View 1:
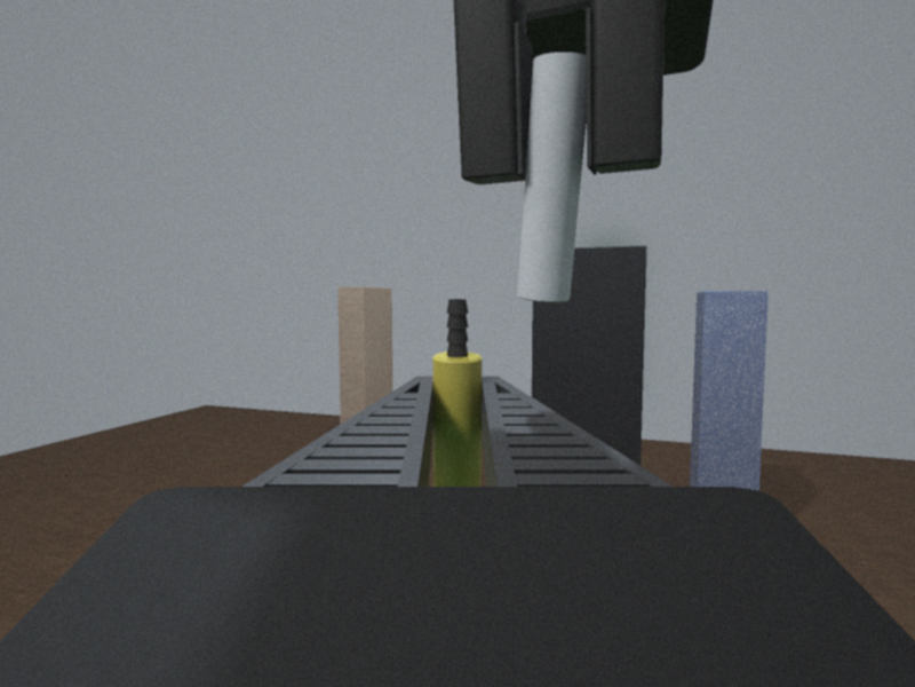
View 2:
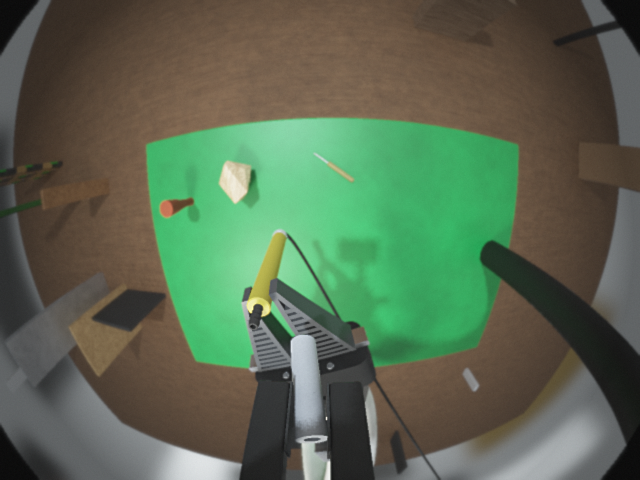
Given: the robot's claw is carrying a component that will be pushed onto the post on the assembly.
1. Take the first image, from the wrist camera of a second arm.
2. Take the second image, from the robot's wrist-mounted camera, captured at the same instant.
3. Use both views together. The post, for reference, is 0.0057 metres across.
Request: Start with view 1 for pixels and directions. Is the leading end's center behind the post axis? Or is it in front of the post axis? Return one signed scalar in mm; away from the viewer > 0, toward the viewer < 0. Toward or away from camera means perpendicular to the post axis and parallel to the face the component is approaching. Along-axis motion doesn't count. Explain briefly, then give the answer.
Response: View 1: leading end at [543, 297], post at [457, 299]
View 2: leading end at [303, 342], post at [253, 326]
Let g be the gap along the axis, d the offset away from view 1's camera, and s the offset to the right in view 1
s ≈ 20.4 mm
In view 1 it looks 0.3 mm out along the axis: 1.0 g + 0.09 d - 0.01 s = 0.3
In view 2 it looks 0.9 mm out along the axis: 0.72 g - 0.57 d - 0.41 s = 0.9
Solving: g = 1.8 mm, d = -14.0 mm
Answer: -14.0
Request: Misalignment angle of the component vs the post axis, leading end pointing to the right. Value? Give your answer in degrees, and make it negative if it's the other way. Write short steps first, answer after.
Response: Leading end at [543, 297]
30 mm back along its center line: [554, 157]
If it were straight, that would be at [547, 158]
The difference has a component of 6.8 px to the right
At about 4.74 px/mm, that's 6.8 / 4.74 = 1.4 mm
Its back end leans asin(1.4 / 30) = 3° that way, so its leading end points to the left
Answer: -3
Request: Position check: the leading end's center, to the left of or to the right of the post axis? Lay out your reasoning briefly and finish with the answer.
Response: Leading end at [543, 297], post at [457, 299]
Gap along the axis ≈ 1.8 mm
Pushed straight on, it lands at [542, 305]
Its miss has a component of 85.1 px to the right
Scale that way ≈ 4.17 px/mm
Offset = 85.1 / 4.17 = 20.4 mm
Answer: Right
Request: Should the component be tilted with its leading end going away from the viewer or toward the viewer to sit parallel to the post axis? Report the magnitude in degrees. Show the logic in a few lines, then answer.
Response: If it were straight, the component would be seen about 85° from end-on
It's seen about 81° from end-on
Its back end leans 85 - 81 = 4° toward the viewer, so its leading end points away from the viewer
Answer: 4° toward
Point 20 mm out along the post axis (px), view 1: [457, 218]
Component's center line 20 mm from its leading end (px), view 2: [306, 377]
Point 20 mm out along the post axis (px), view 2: [244, 359]
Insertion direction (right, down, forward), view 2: [-0.04, -0.37, 0.93]
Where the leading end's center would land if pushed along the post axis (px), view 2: [303, 339]
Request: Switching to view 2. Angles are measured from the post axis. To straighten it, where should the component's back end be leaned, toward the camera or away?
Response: It should be leaned toward the camera.
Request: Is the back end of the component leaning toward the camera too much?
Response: No
